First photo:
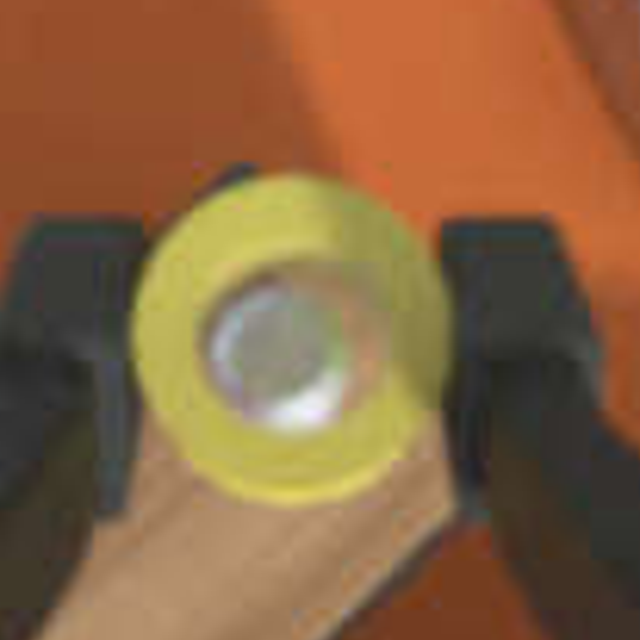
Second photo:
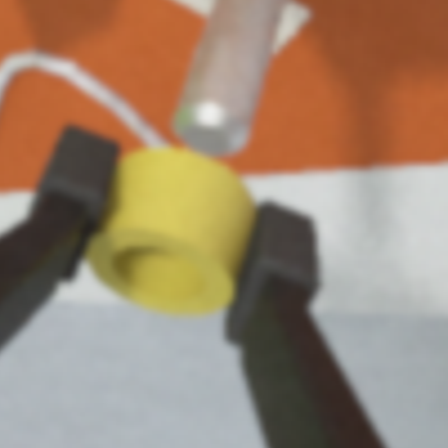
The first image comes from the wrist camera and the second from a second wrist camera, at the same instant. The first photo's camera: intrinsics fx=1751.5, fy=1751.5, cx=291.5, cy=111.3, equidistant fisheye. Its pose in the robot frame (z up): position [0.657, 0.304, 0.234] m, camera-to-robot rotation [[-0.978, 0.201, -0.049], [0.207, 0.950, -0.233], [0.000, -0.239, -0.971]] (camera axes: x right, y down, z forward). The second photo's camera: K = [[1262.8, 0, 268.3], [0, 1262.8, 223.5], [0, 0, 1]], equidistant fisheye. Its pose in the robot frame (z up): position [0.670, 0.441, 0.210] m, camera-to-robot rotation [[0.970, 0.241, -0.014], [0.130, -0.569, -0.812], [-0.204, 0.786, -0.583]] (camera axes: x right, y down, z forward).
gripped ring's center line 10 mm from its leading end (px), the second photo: (166, 249)
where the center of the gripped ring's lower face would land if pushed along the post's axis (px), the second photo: (204, 132)
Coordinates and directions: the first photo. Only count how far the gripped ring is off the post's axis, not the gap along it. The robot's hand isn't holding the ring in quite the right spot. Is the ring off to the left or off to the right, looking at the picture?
It's off to the right.
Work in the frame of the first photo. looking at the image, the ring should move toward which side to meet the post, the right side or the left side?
the left side
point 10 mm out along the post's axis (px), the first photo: (280, 342)
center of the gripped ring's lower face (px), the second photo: (185, 194)
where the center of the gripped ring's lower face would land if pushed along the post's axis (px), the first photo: (290, 375)
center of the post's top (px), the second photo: (206, 140)
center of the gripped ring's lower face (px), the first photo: (290, 360)
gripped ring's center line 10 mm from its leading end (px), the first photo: (292, 341)
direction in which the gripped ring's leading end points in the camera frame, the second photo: [0.23, -0.80, 0.56]
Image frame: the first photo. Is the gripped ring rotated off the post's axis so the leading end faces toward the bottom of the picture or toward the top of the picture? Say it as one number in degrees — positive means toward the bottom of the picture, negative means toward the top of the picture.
2
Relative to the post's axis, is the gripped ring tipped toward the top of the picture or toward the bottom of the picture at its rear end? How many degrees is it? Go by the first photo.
up, 2 degrees
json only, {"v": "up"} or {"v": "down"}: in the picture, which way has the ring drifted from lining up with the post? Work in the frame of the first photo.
{"v": "down"}
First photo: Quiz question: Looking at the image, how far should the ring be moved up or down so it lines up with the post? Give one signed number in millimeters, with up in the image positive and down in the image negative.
+1.6 mm
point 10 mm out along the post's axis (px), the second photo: (191, 190)
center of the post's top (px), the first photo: (280, 355)
